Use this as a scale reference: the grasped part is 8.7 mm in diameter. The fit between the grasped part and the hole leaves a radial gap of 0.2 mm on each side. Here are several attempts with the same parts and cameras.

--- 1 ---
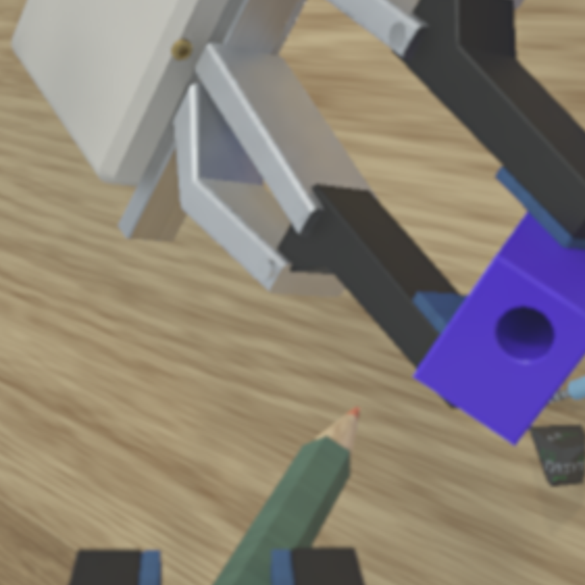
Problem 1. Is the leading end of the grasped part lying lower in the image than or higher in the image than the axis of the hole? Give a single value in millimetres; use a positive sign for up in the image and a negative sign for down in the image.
-17
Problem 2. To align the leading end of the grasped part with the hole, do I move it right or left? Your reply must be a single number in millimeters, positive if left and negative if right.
-26
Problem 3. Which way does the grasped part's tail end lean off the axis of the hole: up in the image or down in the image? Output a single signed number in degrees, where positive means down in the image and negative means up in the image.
-1
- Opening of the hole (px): [524, 334]
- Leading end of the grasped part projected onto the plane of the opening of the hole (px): [360, 404]
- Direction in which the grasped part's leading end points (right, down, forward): [0.32, -0.36, 0.88]

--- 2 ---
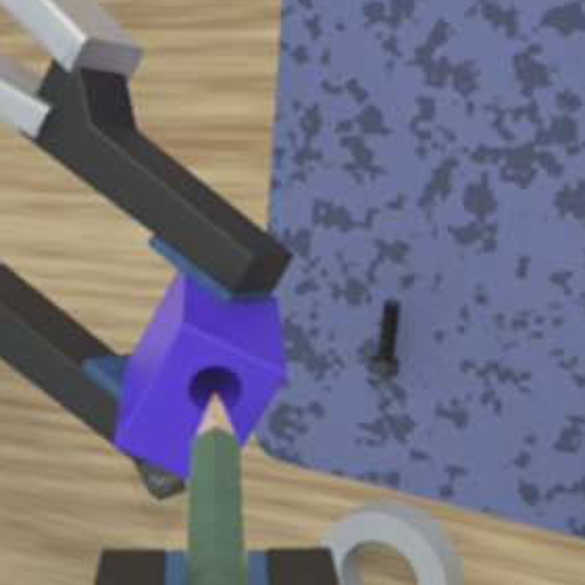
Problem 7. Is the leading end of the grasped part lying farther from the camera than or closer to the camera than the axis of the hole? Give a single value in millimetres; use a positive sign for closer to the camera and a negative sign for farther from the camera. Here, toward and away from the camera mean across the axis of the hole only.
0
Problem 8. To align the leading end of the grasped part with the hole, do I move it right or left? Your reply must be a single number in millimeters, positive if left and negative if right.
0
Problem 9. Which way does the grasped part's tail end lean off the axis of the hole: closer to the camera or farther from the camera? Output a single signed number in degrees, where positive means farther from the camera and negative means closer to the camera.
0
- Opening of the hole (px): [215, 391]
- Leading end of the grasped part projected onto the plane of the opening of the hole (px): [215, 391]
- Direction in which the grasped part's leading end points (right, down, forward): [-0.01, -0.39, 0.92]

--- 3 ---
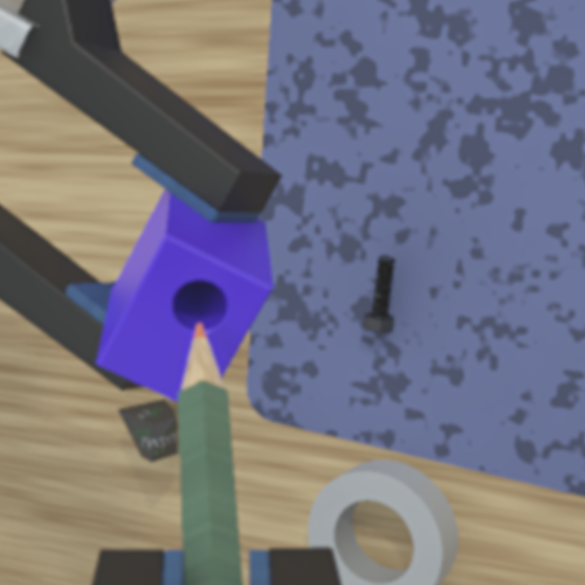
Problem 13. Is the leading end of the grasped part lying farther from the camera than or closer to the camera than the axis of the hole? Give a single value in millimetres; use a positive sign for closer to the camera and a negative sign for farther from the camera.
-2
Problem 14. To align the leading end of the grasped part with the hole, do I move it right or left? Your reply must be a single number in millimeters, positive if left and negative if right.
0
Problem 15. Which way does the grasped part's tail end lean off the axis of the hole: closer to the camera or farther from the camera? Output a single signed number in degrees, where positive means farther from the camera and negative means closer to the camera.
+13
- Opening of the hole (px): [199, 306]
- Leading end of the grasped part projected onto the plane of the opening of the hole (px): [199, 316]
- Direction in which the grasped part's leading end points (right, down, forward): [-0.05, -0.59, 0.80]

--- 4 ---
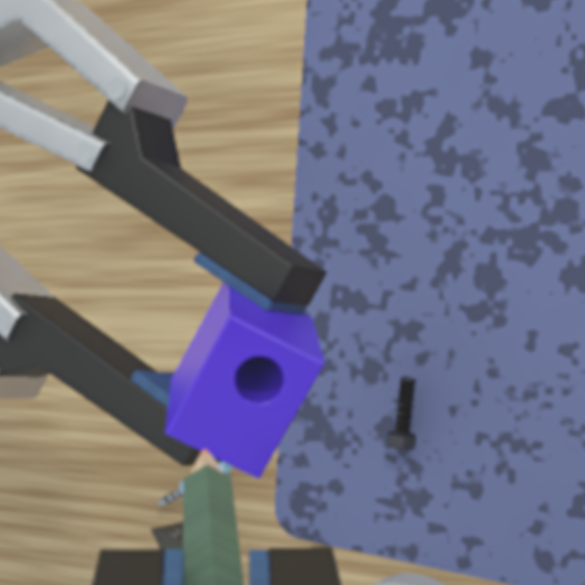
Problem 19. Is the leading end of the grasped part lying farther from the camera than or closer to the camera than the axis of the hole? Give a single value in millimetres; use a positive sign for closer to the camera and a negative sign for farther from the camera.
-6
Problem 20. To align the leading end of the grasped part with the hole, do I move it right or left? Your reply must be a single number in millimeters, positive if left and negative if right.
-10
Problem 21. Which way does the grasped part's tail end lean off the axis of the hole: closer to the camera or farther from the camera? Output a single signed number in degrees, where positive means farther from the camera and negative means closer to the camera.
-2
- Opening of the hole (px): [259, 380]
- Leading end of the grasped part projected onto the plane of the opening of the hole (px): [206, 412]
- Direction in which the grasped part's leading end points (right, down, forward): [-0.04, -0.23, 0.97]

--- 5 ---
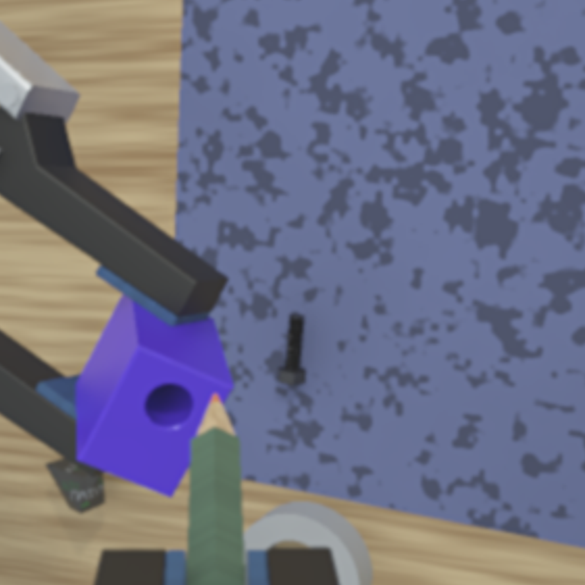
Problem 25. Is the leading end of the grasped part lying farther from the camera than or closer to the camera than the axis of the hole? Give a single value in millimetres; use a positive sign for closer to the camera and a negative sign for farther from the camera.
+11
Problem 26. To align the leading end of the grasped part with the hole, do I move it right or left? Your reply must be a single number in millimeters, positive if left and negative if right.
+8
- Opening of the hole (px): [169, 406]
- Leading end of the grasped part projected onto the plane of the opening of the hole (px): [202, 345]
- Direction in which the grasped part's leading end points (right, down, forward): [-0.01, -0.39, 0.92]

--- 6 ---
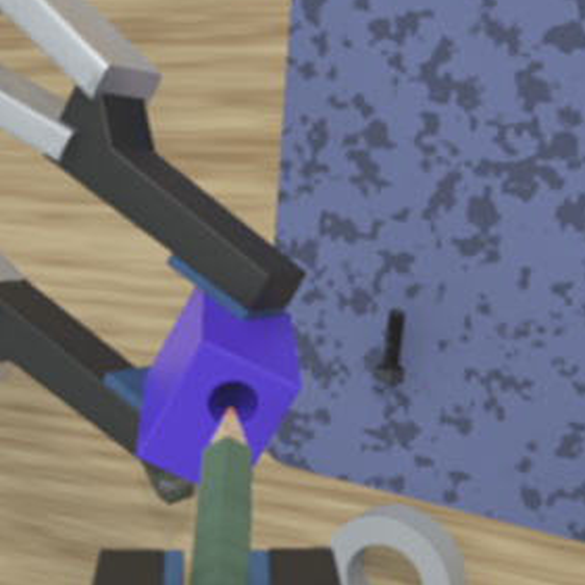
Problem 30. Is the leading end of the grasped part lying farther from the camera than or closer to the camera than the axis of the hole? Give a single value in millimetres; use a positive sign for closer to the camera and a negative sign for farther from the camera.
+4
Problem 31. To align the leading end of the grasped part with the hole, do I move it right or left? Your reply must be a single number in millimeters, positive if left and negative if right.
0
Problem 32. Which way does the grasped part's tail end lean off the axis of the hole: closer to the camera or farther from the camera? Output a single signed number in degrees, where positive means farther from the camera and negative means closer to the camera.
-3
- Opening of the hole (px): [233, 404]
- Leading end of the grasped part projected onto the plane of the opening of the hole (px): [230, 383]
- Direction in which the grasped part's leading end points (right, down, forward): [0.02, -0.35, 0.94]

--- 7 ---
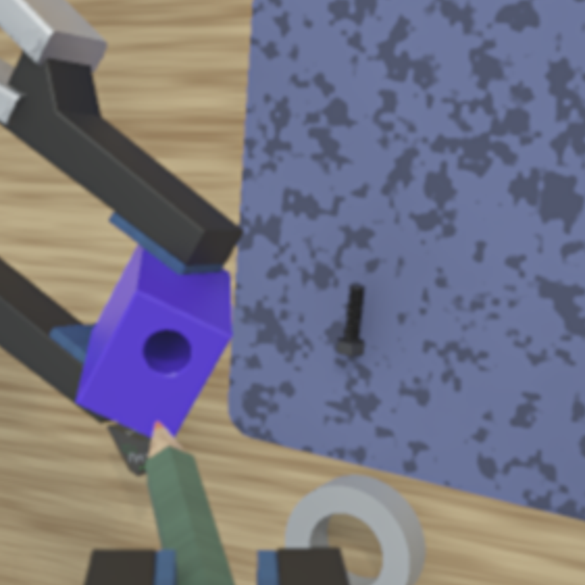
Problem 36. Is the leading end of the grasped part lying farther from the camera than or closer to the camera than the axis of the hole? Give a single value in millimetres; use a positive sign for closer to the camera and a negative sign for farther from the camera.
-2
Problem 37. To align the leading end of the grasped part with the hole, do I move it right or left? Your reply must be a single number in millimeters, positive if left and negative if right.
-1
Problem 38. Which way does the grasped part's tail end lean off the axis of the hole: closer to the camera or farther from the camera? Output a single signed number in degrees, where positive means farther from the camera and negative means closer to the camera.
-5
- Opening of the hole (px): [167, 352]
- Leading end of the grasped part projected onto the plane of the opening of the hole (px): [162, 363]
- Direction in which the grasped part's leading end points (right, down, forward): [-0.15, -0.31, 0.94]
